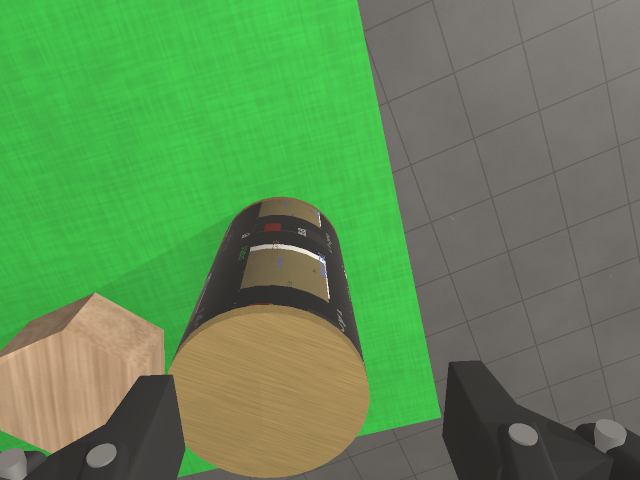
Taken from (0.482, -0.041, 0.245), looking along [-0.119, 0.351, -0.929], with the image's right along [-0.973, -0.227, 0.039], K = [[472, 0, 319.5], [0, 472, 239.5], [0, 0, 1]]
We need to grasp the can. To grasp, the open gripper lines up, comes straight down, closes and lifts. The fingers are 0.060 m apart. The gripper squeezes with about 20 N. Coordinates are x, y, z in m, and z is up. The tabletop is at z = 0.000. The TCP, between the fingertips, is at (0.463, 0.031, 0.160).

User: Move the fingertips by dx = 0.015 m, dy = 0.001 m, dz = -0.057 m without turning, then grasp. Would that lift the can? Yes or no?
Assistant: No

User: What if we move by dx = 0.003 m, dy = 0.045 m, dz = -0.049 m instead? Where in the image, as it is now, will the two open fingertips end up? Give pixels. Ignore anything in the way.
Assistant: (189, 412) and (357, 404)

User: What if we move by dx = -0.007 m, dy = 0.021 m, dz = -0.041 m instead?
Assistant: (222, 375) and (408, 367)

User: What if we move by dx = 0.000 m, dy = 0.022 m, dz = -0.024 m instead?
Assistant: (190, 413) and (396, 403)

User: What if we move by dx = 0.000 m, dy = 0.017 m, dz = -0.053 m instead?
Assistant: (210, 341) and (385, 333)

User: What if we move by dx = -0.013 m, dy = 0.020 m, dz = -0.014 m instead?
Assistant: (231, 443) and (452, 432)

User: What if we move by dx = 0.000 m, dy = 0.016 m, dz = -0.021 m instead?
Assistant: (190, 403) and (405, 393)

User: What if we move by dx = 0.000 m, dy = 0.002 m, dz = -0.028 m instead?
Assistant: (202, 349) and (414, 340)
